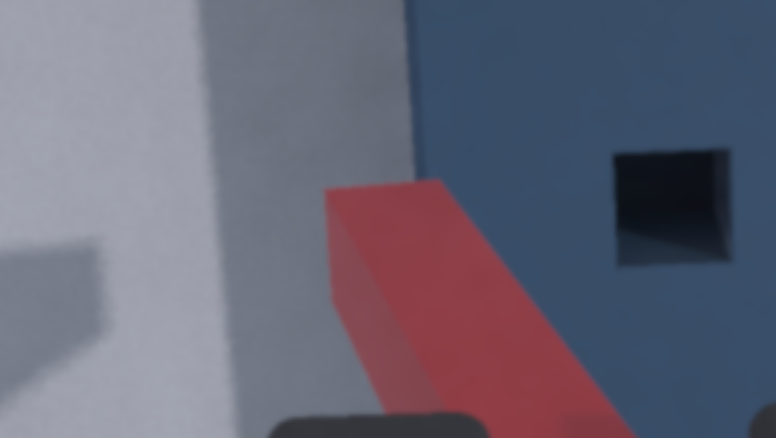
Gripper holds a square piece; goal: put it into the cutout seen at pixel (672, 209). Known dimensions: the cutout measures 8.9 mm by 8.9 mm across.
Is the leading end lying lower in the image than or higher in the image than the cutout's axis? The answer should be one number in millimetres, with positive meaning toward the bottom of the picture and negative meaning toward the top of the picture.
-2.0

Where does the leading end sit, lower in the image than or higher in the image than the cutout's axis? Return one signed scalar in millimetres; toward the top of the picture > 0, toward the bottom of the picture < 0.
2.0

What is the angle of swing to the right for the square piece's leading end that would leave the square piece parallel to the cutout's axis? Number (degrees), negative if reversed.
11

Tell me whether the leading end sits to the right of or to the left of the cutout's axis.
Left

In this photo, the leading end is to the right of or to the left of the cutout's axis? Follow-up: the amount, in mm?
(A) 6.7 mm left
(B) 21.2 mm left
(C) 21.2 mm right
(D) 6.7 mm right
B
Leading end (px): (384, 239)
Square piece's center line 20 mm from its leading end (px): (428, 312)
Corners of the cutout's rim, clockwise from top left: (612, 154), (729, 149), (731, 262), (616, 268)
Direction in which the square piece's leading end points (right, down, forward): [-0.22, -0.32, 0.92]

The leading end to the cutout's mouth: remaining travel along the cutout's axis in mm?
Unclear from nearly end-on: probably 9 to 30 mm. A look from the side would settle it.
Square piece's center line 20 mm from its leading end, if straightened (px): (369, 317)
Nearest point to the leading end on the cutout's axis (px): (687, 264)
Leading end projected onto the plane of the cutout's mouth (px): (394, 185)
